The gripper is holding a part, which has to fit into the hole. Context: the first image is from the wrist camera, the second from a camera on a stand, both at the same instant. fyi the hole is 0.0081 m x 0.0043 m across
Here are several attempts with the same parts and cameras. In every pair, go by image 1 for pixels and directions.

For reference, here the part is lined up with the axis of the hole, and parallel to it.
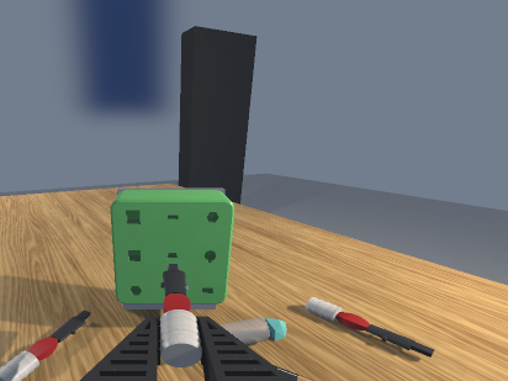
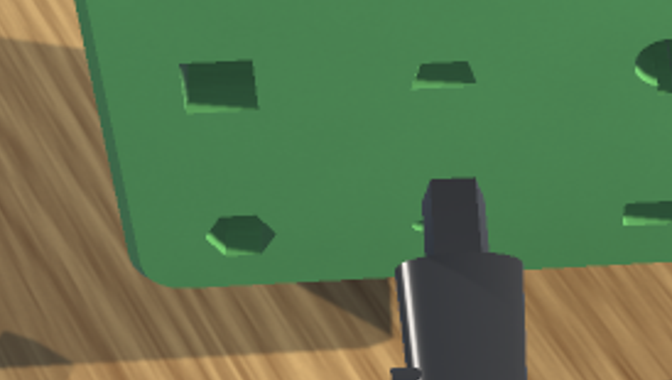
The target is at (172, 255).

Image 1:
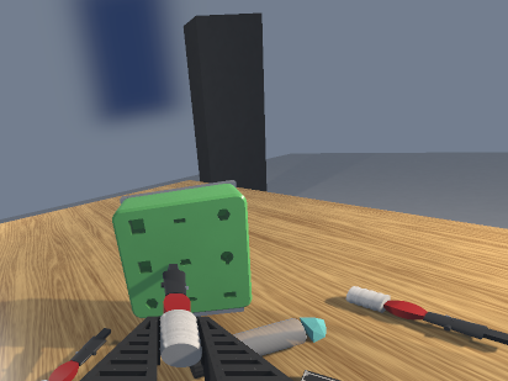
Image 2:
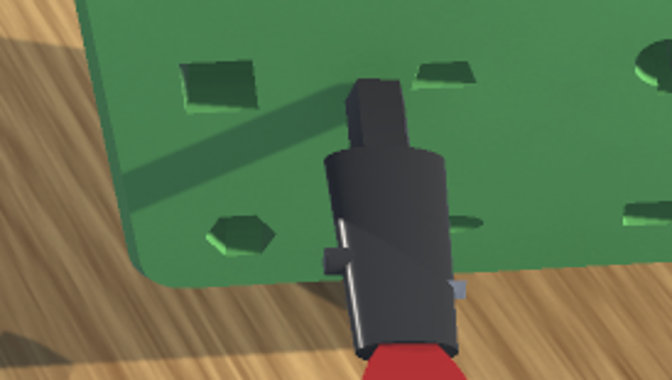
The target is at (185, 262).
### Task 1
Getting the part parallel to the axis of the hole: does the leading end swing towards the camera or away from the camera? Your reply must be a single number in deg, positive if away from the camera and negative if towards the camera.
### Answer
0
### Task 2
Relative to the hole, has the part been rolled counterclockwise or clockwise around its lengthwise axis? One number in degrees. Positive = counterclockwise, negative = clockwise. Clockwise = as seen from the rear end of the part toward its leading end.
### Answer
-9
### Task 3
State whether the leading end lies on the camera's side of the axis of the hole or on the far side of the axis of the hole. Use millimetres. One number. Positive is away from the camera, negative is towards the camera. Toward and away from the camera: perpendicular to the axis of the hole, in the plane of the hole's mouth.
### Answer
2.6
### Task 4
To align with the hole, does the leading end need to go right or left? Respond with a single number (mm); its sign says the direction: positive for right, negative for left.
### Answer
8.3
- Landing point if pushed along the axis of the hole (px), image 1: (173, 265)

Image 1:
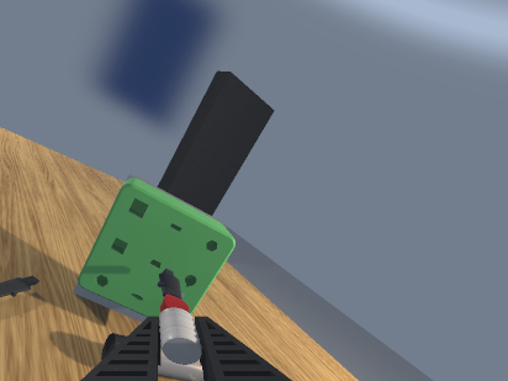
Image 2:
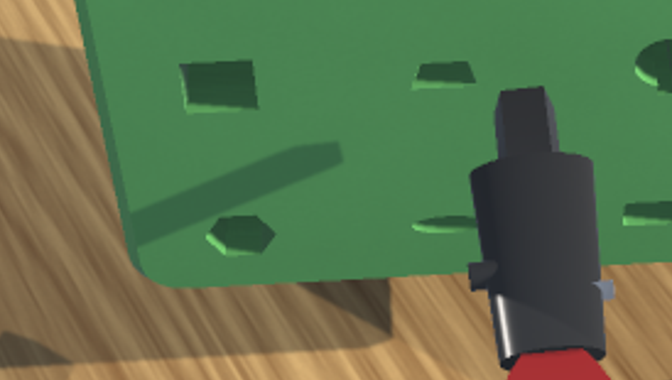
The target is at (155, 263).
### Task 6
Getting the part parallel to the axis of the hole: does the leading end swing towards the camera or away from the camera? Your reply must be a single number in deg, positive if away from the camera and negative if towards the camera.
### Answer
-2
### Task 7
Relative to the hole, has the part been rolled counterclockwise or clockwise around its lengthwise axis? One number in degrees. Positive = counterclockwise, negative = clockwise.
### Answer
4
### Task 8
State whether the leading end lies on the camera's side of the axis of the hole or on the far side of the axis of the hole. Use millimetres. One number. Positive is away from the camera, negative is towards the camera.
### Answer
4.7
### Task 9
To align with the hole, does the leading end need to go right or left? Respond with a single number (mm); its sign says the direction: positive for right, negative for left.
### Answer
-8.1
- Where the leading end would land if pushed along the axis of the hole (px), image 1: (167, 269)

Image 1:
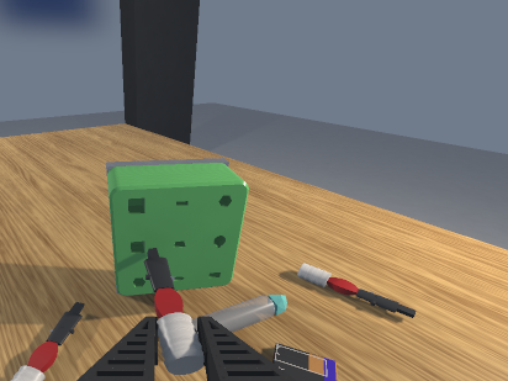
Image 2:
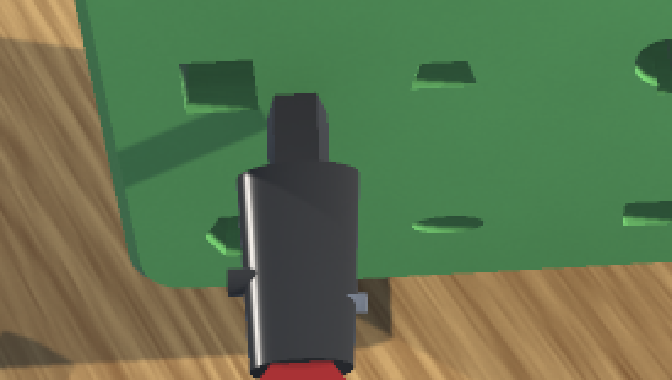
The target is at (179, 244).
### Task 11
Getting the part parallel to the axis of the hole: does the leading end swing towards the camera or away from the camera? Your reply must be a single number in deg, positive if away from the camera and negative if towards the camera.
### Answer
0
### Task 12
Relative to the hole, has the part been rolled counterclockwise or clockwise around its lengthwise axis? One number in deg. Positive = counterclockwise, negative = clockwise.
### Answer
0
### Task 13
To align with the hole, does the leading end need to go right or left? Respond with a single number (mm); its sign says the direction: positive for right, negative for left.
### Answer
18.3
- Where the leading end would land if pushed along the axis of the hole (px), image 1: (152, 249)

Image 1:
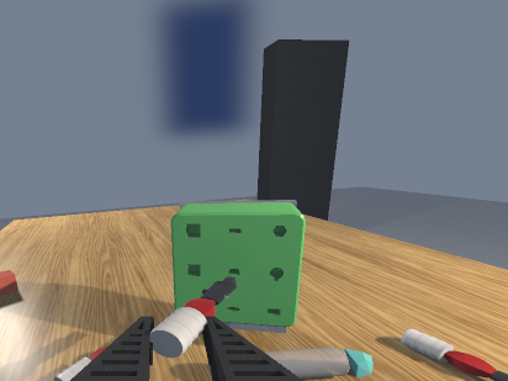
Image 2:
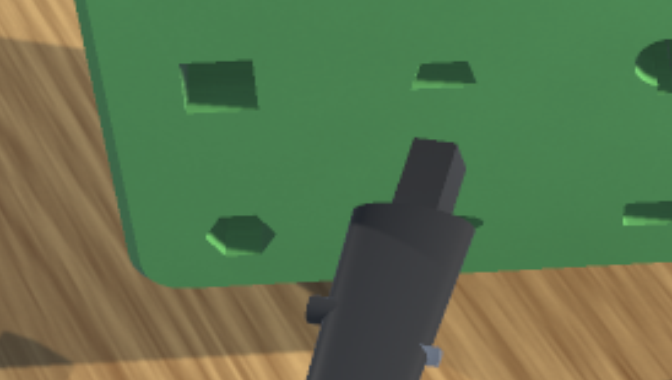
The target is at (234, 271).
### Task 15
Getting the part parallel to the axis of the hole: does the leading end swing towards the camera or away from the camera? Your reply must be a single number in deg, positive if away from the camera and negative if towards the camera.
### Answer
-4
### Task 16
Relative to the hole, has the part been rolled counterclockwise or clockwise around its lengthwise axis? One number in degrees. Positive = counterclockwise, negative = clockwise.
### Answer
1
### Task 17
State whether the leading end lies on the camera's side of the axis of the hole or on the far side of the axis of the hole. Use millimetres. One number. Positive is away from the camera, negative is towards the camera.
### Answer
1.2
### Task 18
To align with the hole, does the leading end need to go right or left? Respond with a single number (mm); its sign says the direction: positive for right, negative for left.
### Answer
1.5
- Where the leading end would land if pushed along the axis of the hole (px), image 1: (231, 273)

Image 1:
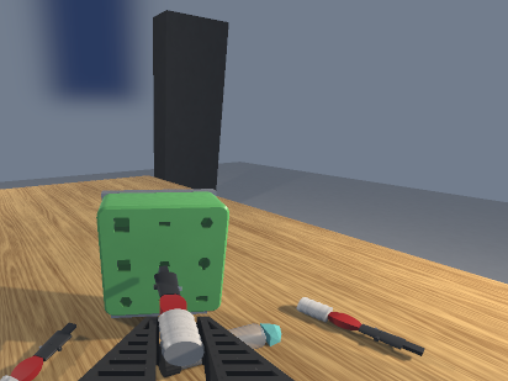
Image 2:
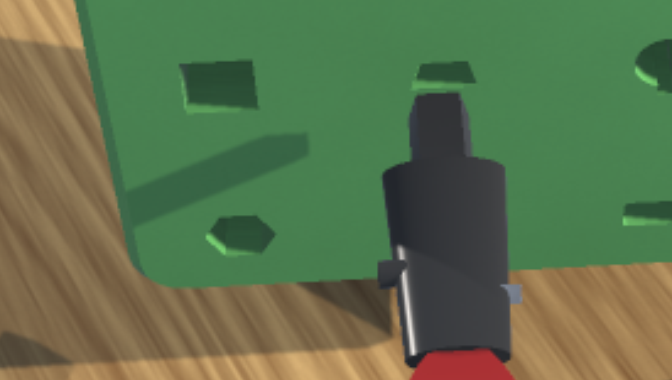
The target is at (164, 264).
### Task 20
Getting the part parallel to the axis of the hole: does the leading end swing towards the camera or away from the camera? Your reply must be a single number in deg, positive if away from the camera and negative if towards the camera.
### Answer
-3
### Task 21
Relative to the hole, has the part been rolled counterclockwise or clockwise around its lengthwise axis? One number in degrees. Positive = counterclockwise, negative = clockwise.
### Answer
0
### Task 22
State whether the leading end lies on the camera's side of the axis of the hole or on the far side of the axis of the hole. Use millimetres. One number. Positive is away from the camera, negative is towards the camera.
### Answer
1.0
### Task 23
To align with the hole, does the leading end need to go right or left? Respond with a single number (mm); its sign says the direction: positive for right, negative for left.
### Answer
1.2
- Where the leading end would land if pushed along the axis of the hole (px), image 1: (163, 266)
